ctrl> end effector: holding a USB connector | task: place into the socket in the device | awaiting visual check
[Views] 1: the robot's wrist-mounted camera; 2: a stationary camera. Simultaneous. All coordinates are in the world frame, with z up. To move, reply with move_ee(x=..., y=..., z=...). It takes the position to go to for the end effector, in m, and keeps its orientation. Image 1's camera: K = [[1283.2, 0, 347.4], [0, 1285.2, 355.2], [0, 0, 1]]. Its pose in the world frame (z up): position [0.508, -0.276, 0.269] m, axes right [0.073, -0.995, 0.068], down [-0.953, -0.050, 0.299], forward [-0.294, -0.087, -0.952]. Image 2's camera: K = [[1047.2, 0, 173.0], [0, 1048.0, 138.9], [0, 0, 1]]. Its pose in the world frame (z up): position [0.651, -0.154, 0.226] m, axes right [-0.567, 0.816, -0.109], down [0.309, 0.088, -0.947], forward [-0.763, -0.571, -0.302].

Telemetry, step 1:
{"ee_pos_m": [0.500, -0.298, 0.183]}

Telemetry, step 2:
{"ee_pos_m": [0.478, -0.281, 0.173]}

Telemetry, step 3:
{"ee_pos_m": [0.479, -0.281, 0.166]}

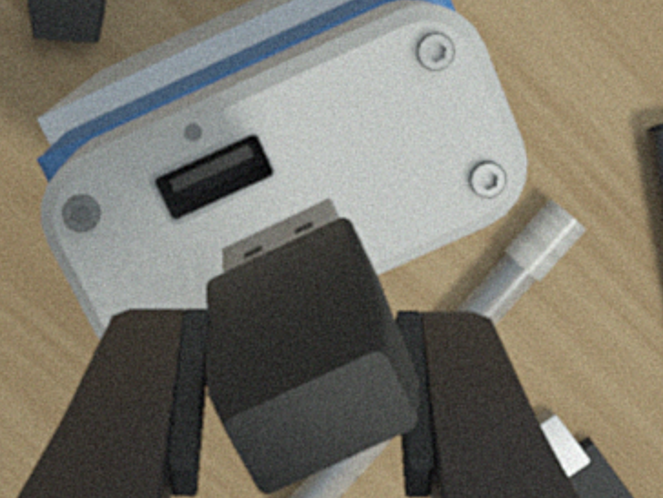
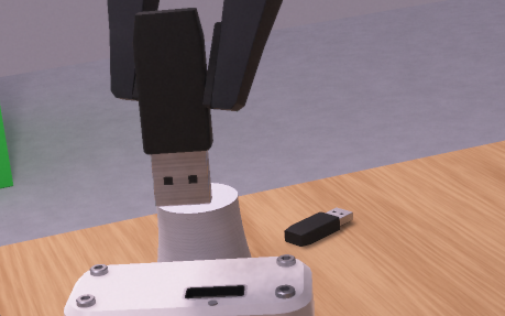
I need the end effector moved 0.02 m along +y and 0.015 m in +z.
move_ee(x=0.479, y=-0.261, z=0.181)

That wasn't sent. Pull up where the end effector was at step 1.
[0.500, -0.298, 0.183]
